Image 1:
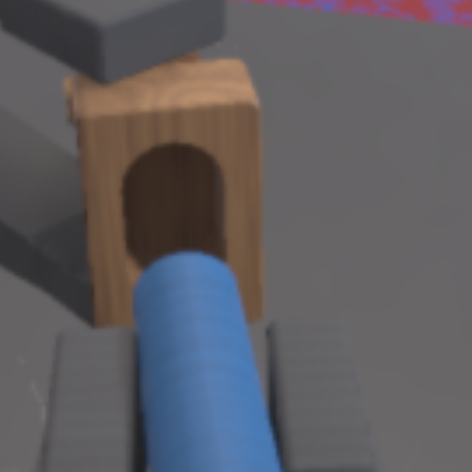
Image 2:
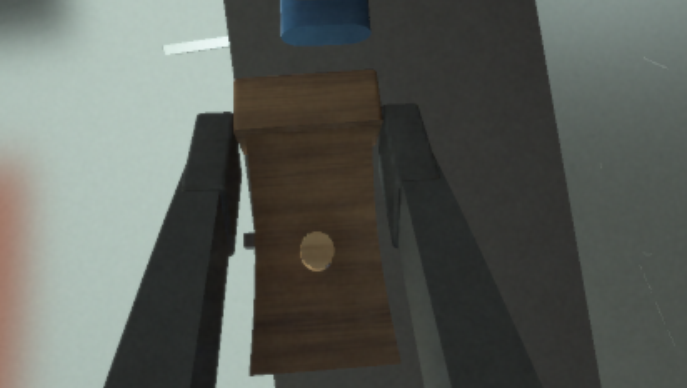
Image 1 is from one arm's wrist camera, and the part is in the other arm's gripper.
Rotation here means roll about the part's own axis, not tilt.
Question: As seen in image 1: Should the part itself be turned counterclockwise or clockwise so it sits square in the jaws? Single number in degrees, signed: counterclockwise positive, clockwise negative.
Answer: 0
